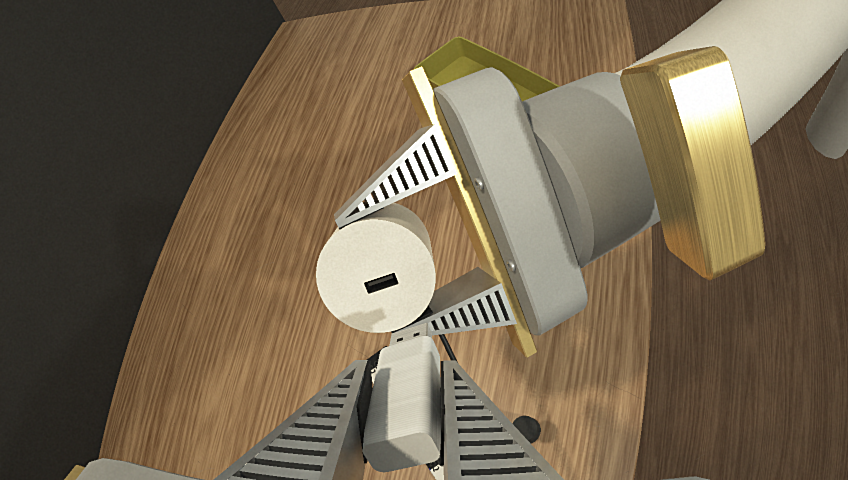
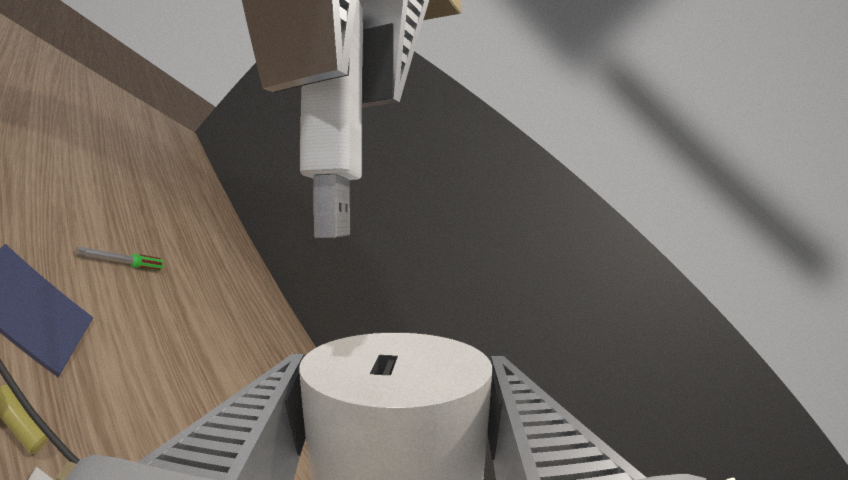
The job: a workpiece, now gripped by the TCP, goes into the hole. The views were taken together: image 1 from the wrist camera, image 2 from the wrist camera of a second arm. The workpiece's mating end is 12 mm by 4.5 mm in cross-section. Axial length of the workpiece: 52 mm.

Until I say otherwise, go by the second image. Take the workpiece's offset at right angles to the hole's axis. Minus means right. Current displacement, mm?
11 mm
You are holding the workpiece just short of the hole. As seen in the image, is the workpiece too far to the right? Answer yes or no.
No
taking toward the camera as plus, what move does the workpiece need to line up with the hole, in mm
-7 mm
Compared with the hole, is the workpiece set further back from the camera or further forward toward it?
Further forward
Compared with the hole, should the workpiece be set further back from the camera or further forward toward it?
Further back
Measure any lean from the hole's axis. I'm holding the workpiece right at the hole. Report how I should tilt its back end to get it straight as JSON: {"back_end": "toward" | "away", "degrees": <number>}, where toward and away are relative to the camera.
{"back_end": "toward", "degrees": 4}
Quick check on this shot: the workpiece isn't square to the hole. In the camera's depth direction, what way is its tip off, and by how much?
Toward the camera, 4°
